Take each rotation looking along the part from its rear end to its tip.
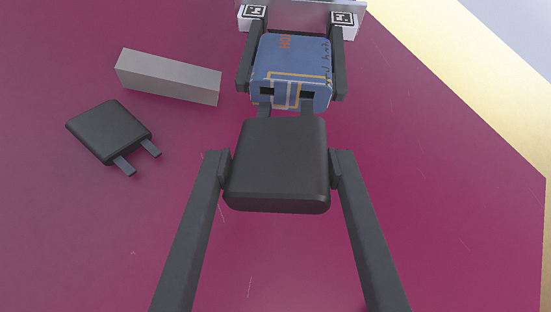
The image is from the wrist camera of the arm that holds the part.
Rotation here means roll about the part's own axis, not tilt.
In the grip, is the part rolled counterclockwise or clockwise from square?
counterclockwise
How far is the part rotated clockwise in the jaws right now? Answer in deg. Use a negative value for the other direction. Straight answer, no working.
-6.5
